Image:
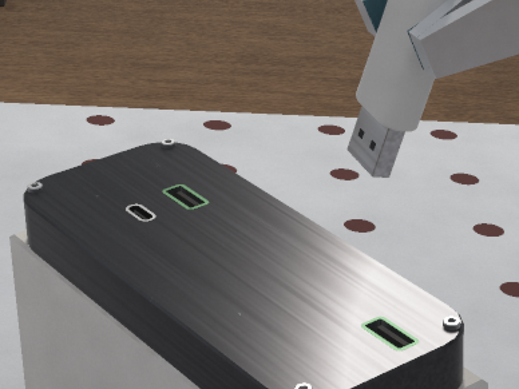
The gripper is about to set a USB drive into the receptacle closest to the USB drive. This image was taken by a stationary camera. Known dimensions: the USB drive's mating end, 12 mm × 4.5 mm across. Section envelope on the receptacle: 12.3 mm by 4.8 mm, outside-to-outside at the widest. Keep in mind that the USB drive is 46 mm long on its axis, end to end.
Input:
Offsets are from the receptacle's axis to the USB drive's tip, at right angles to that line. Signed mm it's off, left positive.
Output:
4 mm

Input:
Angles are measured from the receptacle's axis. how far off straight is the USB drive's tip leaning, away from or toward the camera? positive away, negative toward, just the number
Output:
-4°

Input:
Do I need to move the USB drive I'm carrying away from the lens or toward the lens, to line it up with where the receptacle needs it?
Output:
I need to move it away from the lens.

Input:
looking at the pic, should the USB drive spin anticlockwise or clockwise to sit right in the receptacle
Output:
anticlockwise

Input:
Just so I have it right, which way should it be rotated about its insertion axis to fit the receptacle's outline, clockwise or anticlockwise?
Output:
Anticlockwise

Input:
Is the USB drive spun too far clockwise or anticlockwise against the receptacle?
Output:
clockwise

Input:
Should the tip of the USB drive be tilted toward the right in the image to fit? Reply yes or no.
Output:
yes
